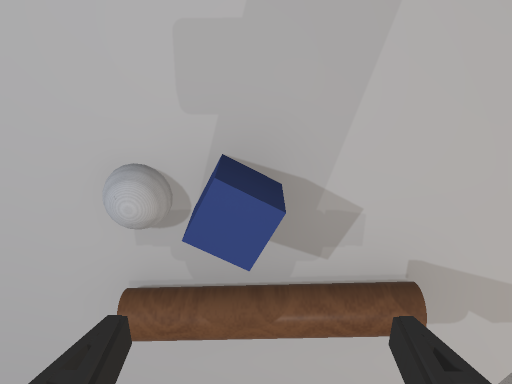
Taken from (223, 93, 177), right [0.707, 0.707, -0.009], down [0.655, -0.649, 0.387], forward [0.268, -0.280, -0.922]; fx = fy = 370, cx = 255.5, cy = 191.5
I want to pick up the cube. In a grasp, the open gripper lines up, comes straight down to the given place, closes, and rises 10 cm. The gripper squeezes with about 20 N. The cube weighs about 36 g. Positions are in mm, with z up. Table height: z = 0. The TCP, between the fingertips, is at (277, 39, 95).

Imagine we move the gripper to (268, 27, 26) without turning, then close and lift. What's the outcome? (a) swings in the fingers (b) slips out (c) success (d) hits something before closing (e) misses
c

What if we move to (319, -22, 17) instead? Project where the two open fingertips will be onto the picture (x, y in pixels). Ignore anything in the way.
(167, 327) and (300, 327)

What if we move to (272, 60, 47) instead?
(193, 199) and (385, 199)

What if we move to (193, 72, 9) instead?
(83, 21) and (262, 20)

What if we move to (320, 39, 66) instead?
(242, 334) and (432, 335)

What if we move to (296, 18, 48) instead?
(169, 298) and (341, 299)

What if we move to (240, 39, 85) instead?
(37, 229) and (297, 230)
